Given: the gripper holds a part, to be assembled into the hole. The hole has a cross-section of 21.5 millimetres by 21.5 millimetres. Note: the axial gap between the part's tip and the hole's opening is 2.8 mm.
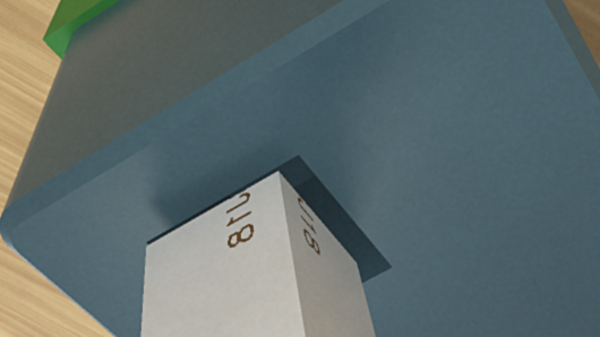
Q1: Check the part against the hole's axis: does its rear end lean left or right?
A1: Right
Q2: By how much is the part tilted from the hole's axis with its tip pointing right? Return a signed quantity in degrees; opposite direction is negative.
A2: -3.0
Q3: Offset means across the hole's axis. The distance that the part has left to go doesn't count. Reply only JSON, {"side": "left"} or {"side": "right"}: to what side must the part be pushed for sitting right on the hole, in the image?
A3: {"side": "right"}
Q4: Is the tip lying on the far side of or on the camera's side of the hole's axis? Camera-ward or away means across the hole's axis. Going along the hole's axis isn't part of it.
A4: Camera's side
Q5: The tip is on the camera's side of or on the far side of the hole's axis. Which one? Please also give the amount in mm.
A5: Camera's side, 3.2 mm
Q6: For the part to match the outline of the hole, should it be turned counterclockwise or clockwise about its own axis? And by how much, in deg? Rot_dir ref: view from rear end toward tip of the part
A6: Counterclockwise, 1.4 deg
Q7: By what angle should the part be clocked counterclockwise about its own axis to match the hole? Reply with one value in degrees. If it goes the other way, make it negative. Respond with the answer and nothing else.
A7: 1.4
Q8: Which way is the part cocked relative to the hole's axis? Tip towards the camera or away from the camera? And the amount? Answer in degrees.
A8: Towards, 1.2 deg
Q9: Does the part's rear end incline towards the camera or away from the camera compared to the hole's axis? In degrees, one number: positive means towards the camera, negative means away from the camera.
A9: -1.2
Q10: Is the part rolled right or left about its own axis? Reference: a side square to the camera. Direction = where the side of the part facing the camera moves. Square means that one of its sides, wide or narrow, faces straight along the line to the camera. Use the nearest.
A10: Left
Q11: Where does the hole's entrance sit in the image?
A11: (272, 255)
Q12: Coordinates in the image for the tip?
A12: (254, 253)
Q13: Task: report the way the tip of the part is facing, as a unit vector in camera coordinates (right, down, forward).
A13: [-0.13, -0.48, 0.87]
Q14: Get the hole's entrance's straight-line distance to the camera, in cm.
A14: 9.7 cm
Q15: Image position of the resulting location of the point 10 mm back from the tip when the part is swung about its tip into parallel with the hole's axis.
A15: (257, 323)
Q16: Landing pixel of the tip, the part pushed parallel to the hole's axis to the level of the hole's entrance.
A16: (254, 236)
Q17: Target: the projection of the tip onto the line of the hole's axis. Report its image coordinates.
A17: (273, 272)
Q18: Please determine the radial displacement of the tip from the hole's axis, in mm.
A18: 3.8 mm
